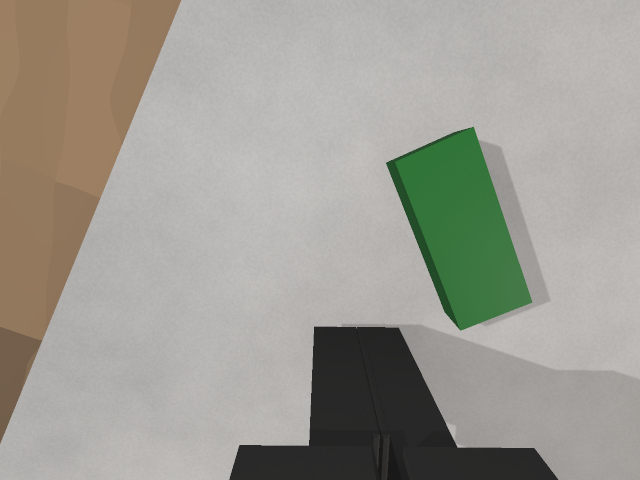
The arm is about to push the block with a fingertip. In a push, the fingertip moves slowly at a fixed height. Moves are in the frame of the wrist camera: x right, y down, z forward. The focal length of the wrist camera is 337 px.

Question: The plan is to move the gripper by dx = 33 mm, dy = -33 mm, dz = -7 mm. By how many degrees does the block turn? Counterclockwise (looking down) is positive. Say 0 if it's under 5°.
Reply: 50
